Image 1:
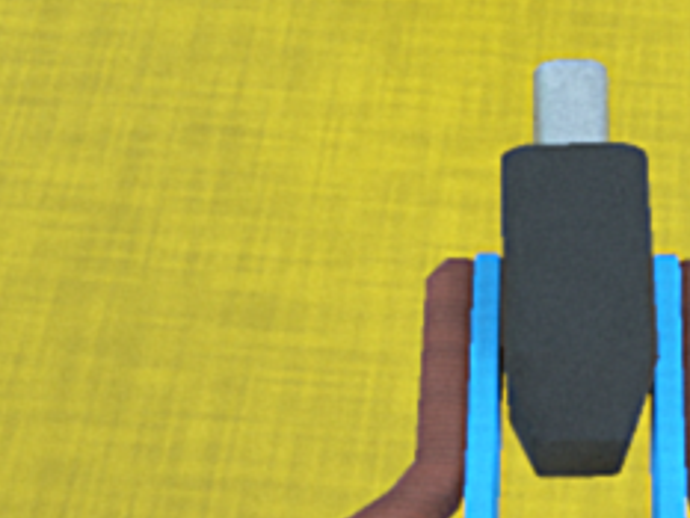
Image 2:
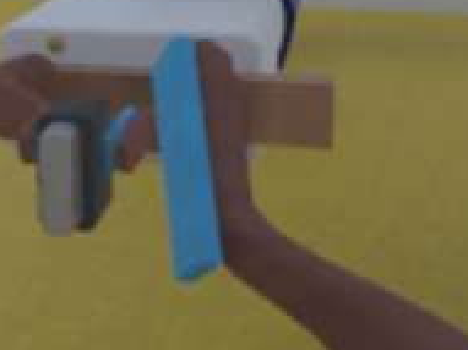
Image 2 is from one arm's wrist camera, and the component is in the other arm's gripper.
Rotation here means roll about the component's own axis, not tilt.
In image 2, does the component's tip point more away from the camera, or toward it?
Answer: Toward

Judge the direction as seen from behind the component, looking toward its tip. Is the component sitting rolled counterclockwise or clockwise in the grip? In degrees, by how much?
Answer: Clockwise, 1°
